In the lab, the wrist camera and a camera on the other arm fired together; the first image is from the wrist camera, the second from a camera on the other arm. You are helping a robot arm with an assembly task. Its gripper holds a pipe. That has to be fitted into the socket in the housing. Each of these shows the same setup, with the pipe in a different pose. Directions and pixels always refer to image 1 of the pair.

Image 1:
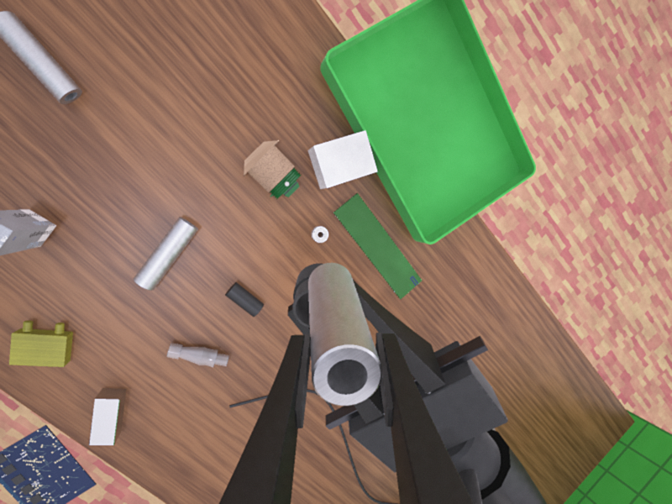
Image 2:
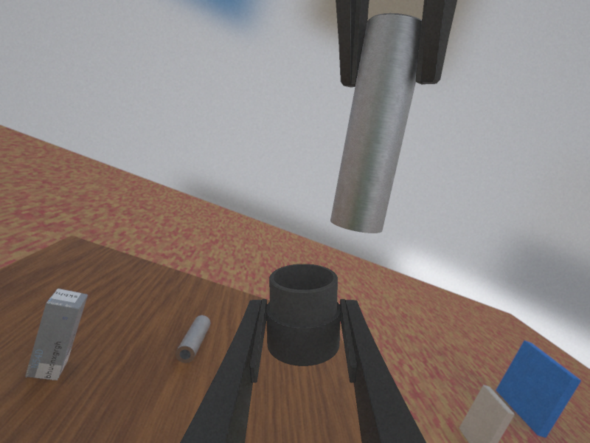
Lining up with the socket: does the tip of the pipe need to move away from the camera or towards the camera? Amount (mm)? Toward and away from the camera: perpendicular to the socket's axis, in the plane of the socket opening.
Away, 26 mm

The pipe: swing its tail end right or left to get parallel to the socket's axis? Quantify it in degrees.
Left, 6 degrees

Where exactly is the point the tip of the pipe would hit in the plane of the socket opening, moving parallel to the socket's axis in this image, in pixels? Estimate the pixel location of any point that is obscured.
(332, 269)

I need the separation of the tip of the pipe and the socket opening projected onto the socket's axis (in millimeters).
16 mm

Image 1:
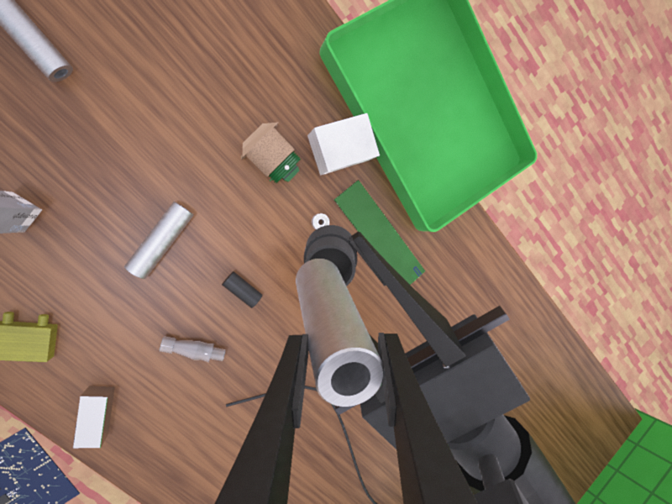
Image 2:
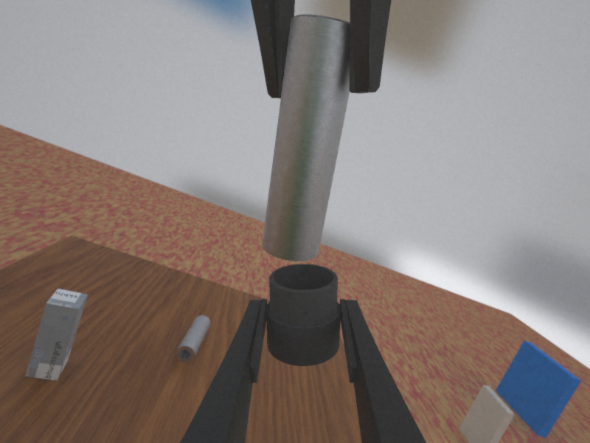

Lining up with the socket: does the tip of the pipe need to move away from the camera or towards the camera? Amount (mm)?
Towards, 1 mm

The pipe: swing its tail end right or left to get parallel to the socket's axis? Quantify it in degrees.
Left, 10 degrees

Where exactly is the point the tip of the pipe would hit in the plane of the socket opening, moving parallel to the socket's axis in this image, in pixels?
(319, 270)

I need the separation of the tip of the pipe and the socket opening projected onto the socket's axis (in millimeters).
11 mm

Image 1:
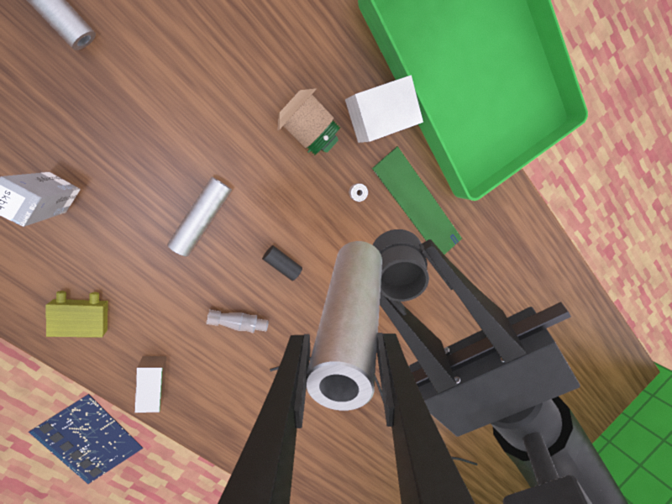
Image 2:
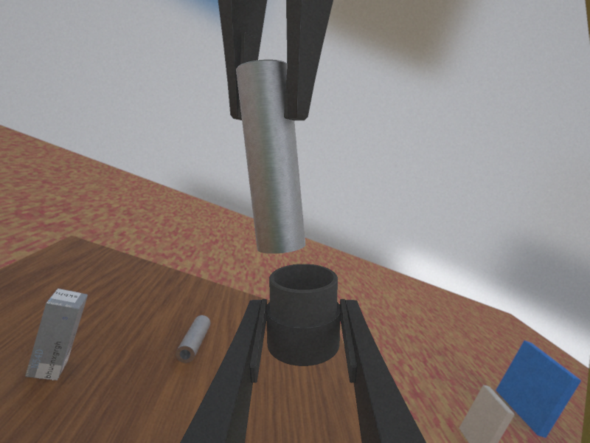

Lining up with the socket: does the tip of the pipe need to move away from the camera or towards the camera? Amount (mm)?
Away, 18 mm

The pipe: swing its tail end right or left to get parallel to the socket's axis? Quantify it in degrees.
Right, 6 degrees

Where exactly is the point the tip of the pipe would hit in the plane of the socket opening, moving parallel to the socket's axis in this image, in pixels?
(359, 257)

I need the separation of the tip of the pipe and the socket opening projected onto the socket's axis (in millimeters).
3 mm
